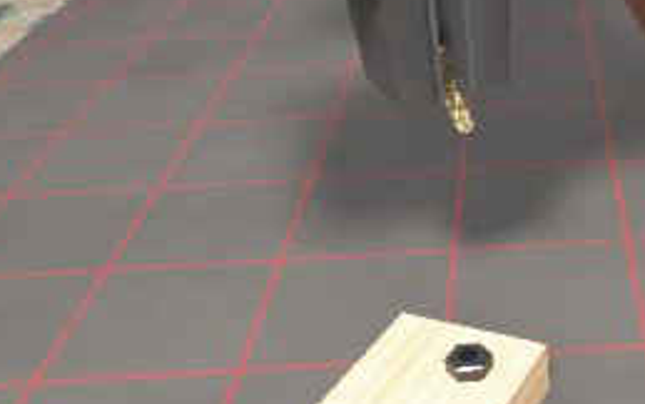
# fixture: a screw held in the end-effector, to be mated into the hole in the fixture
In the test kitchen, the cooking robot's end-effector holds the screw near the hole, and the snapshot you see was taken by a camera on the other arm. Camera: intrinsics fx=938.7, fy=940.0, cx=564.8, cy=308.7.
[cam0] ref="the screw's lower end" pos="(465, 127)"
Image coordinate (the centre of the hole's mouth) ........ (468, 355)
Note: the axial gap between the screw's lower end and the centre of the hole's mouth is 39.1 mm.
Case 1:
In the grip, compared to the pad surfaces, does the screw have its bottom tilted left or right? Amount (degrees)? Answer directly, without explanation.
right, 19°
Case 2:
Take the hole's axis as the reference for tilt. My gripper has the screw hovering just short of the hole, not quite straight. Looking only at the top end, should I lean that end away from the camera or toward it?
Away from the camera.
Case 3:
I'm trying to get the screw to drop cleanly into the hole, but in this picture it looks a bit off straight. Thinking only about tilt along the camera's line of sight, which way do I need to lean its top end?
Away from the camera
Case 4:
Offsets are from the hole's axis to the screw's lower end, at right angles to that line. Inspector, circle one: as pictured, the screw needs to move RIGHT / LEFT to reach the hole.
Left
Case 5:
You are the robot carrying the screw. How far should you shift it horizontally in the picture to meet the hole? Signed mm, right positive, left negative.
-5 mm
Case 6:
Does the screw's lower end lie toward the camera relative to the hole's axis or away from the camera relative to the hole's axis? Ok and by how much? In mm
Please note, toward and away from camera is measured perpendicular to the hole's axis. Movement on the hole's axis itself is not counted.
away, 34 mm
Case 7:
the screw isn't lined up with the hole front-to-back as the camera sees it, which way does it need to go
forward, toward the camera
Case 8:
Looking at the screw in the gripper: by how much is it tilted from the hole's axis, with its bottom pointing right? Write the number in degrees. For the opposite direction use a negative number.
16
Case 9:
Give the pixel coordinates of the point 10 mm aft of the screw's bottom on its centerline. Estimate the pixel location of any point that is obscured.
(449, 91)
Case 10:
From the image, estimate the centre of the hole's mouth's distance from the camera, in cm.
21.1 cm
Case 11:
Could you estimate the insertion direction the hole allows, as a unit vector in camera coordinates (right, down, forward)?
[0.04, 0.81, 0.58]
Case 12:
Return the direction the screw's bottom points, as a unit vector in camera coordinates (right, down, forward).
[0.29, 0.64, 0.71]
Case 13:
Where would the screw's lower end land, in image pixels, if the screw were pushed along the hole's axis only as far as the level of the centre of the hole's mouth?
(481, 270)
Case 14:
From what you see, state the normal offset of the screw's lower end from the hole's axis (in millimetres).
34 mm
